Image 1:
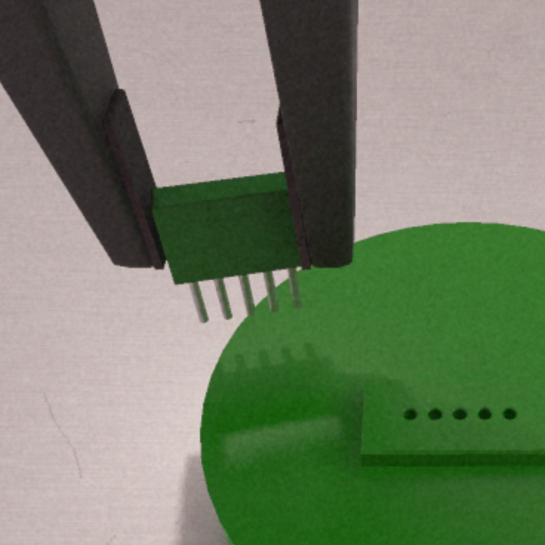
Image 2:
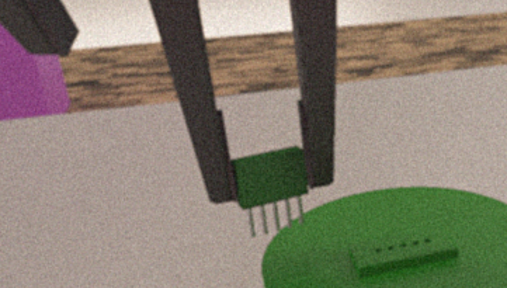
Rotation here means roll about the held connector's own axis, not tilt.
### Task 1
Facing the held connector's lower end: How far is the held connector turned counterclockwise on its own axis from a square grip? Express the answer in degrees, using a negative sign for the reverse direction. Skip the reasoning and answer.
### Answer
-13

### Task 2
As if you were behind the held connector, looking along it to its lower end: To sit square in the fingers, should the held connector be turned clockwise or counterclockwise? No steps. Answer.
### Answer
Clockwise

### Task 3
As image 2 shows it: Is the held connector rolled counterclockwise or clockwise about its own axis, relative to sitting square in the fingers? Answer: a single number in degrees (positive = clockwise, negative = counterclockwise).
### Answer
-13
